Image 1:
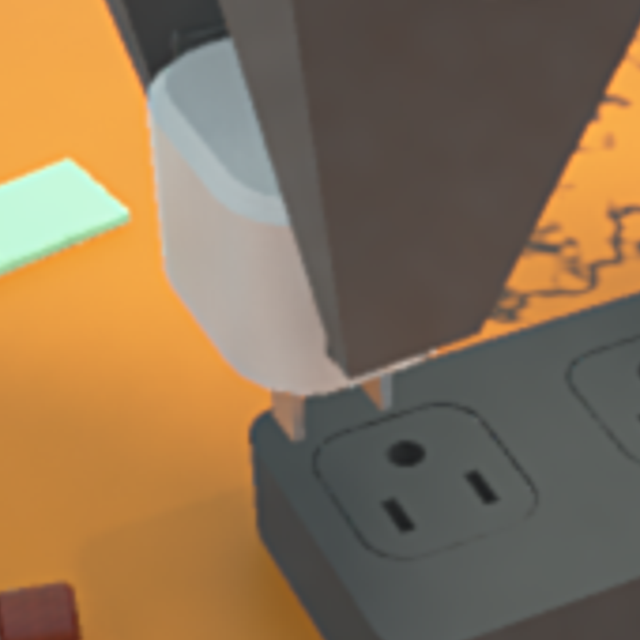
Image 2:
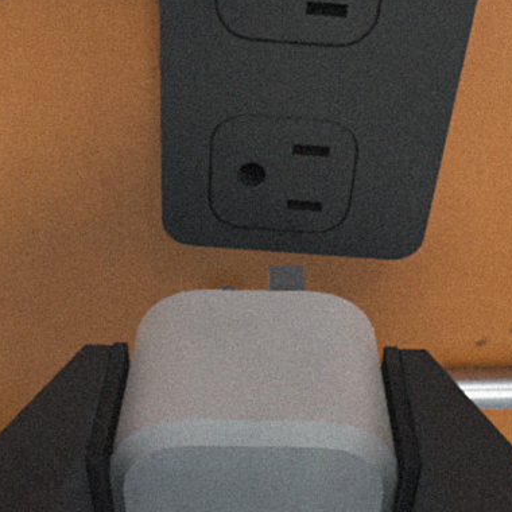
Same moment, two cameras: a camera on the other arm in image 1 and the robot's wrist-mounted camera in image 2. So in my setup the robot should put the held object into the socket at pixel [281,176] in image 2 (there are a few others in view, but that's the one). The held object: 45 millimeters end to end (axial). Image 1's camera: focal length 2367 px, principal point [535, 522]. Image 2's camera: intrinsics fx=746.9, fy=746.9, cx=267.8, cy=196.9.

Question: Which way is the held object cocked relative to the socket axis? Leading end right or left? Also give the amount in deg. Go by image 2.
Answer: Left, 2°
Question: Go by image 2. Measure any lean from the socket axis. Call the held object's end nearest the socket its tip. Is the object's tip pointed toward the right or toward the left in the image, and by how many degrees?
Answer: Toward the left, 2°
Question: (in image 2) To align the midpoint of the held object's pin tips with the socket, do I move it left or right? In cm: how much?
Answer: Right, 0.37 cm
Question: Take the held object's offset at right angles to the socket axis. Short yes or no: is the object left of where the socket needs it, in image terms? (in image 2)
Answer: Yes
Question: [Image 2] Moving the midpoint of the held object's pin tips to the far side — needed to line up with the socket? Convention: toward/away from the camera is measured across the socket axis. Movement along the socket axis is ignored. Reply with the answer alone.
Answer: No
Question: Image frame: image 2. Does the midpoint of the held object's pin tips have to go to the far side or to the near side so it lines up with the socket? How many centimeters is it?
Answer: Near side, 1.40 cm
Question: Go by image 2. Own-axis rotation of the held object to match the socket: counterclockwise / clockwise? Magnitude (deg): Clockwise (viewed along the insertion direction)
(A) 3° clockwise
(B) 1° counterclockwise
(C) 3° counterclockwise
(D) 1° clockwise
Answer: A
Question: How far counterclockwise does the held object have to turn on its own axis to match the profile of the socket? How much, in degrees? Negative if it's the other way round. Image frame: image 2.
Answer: -3
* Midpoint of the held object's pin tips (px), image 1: [314, 389]
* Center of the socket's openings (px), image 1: [423, 478]
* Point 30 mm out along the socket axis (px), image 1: [420, 307]
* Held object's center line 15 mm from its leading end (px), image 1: [310, 301]
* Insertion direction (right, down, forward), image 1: [-0.02, 0.73, 0.69]
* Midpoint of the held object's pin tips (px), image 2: [256, 294]
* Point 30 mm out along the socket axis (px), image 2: [279, 272]
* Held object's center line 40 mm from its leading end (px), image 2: [253, 480]
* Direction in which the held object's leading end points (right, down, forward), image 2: [0.00, -0.54, 0.84]
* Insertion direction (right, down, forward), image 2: [0.03, -0.54, 0.84]
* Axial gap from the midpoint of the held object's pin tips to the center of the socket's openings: 1.91 cm
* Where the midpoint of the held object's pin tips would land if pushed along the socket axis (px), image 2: [260, 234]
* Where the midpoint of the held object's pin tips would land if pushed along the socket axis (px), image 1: [321, 495]
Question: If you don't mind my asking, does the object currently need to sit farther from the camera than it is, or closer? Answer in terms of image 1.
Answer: farther
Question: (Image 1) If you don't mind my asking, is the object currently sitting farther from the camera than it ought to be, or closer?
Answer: closer
